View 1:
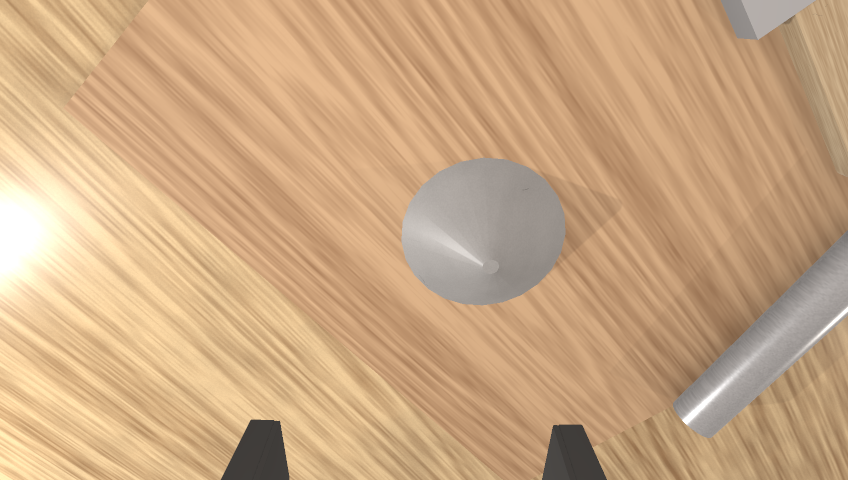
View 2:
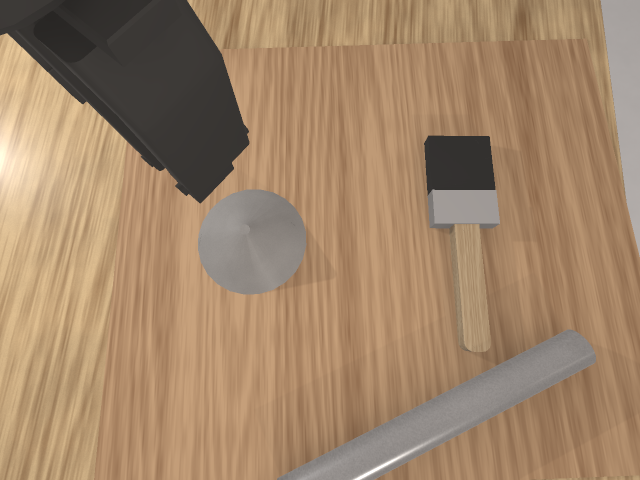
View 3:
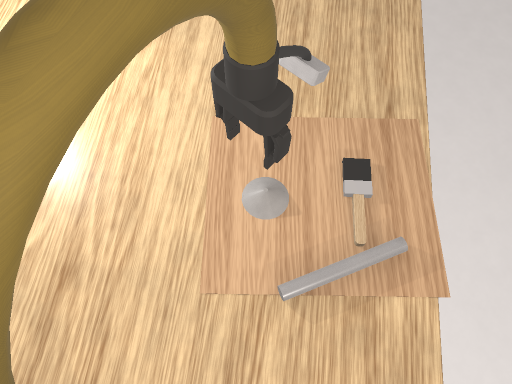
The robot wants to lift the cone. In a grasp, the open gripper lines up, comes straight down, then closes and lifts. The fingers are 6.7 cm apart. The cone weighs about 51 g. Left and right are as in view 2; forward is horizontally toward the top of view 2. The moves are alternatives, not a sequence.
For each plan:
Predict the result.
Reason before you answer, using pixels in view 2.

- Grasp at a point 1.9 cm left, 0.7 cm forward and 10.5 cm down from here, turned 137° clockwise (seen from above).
Open fingertips: [142, 201] and [235, 196]
Their height above the table: 1.9 cm
Way in: clear.
Between the pads: nothing. They close 0.3 cm short of it.
Answer: The fingers miss it, and close on air.

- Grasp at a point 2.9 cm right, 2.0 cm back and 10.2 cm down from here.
Open fingertips: [217, 203] and [288, 263]
Their height above the table: 2.2 cm
Way in: clear.
The fingers overlap it by 0.7 cm from their tips.
They meet a corner or a slope.
That's too steep for friction to hold.
Answer: It slips out of the fingers as they lift.
